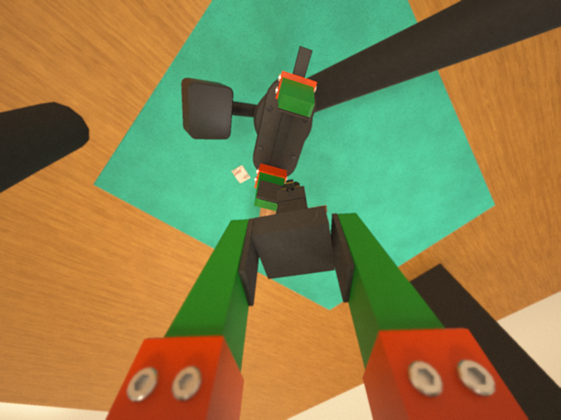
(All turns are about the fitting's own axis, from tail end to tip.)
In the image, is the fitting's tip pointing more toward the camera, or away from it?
Away
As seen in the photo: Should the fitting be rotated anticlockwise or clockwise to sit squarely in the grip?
Clockwise
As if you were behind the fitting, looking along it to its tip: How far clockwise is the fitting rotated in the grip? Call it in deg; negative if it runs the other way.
-8
